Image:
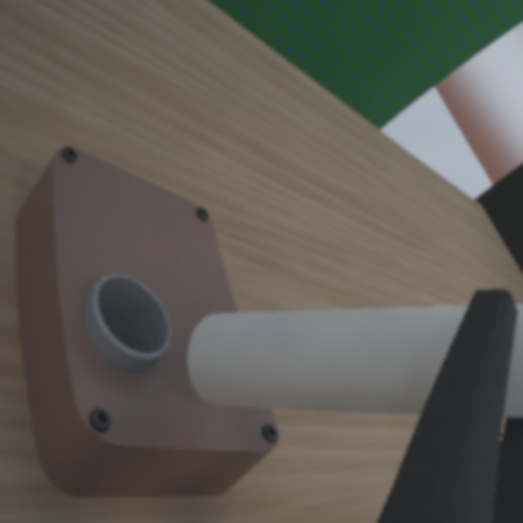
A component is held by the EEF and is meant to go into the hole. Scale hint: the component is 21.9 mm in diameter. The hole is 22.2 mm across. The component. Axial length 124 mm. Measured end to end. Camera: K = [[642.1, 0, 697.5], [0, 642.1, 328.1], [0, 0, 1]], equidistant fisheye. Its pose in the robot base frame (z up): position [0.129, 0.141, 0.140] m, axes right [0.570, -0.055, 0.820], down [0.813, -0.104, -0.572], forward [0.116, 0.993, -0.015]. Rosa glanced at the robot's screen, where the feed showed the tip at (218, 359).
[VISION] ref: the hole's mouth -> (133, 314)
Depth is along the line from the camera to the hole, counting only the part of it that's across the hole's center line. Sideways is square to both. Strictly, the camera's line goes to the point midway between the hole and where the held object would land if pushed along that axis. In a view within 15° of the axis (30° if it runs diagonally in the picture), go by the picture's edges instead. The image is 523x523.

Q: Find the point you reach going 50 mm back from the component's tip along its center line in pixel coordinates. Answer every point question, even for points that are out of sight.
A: (387, 360)
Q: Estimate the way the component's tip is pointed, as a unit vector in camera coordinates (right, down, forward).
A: [-1.00, 0.01, 0.02]
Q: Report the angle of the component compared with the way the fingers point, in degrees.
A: 90.0 degrees
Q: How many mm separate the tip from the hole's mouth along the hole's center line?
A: 9 mm
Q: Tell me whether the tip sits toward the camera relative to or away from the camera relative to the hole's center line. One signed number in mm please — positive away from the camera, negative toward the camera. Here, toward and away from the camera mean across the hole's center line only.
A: 1
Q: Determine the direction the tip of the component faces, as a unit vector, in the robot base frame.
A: [-0.56, 0.07, -0.83]
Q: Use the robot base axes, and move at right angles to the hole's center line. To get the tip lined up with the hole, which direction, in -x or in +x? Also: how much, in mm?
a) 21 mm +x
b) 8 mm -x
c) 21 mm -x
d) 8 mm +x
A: c
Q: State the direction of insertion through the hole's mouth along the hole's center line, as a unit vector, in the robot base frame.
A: [0.00, 0.00, -1.00]
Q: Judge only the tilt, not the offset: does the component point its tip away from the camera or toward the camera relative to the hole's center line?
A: Away
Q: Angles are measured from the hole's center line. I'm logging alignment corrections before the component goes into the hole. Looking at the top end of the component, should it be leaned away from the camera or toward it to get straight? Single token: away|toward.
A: away
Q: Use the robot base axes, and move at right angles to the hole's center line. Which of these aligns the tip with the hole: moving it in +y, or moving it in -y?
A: -y
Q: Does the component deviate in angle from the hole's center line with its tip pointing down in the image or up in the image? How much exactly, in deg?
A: Up, 28.5 degrees
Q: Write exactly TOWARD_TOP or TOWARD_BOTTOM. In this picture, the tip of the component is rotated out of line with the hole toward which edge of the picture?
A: TOWARD_TOP
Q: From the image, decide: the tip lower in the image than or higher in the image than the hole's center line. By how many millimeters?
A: Lower, 24 mm
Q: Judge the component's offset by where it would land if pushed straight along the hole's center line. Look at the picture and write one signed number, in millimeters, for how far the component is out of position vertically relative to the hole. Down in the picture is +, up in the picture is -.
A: +24 mm
